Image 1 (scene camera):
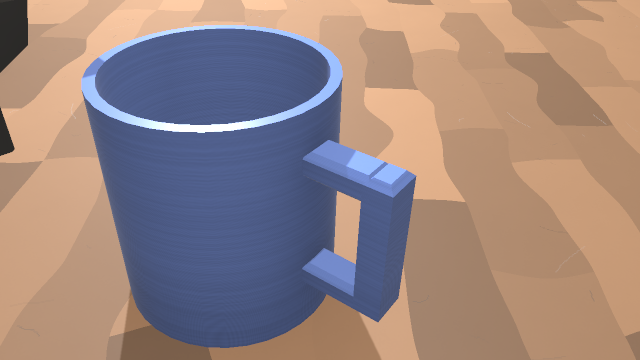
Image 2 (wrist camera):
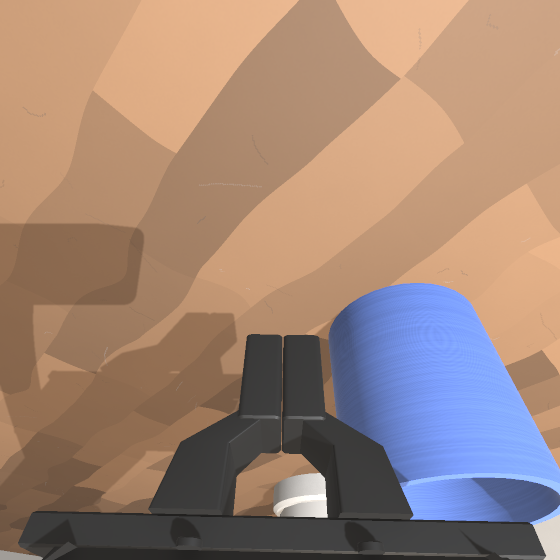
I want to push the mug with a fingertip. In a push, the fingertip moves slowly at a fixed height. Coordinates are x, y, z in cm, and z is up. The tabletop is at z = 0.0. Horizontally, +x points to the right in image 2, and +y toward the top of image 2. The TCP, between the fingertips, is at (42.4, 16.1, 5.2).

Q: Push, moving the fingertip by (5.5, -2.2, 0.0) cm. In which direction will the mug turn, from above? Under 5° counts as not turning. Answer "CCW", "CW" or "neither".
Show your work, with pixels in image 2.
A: The push goes from (282, 355) to (437, 395).
In image 2, it goes mostly right.
The center of mass is at (416, 401). Projected to the push's height, it's at (428, 440).
The push's line passes above the center of mass.
Pushing right, above the center of mass, turns it clockwise.
Answer: CW

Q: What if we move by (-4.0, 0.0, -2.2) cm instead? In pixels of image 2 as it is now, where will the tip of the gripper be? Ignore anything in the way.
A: (172, 303)
